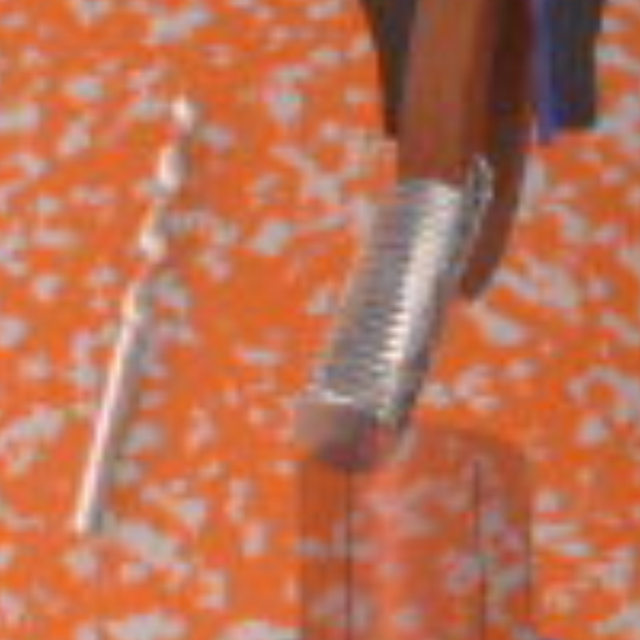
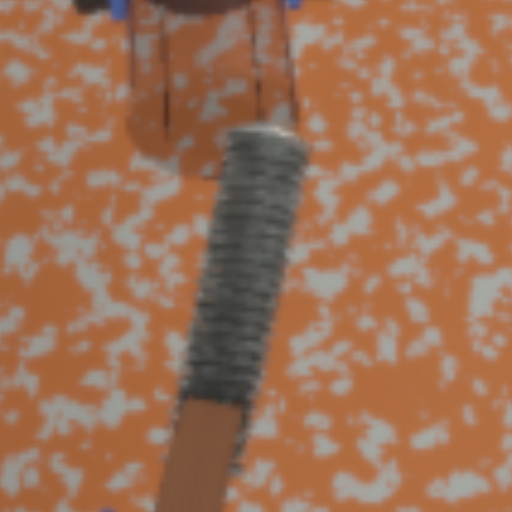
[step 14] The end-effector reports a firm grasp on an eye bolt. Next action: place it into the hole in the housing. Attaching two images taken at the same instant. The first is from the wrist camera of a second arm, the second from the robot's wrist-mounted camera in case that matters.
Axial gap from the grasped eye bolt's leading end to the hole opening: 0.0018 m
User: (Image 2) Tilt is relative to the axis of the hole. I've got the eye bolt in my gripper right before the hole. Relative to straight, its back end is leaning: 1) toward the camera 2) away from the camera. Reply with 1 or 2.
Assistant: 2
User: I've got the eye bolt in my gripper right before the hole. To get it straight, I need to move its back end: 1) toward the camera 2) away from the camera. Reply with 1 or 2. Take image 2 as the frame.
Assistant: 1
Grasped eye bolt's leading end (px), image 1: [340, 438]
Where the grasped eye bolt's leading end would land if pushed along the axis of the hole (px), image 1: [341, 463]
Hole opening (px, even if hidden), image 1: [413, 462]
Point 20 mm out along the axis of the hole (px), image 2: [227, 317]
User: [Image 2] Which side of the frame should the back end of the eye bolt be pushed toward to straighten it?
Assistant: Right
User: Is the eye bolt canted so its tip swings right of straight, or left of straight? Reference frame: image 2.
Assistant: Right
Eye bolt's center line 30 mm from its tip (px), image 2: [200, 476]
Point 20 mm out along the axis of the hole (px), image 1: [408, 198]
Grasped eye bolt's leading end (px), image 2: [270, 139]
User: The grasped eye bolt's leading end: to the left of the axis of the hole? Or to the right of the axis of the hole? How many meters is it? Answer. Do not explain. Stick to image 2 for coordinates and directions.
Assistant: Right, 0.0048 m
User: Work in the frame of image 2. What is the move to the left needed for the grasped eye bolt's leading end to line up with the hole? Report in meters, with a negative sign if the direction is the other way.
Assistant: 0.0048
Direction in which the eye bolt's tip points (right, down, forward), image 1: [-0.24, 0.74, -0.63]
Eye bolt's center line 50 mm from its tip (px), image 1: [501, 36]
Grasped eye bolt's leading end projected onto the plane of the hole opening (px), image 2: [269, 124]
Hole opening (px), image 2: [214, 127]
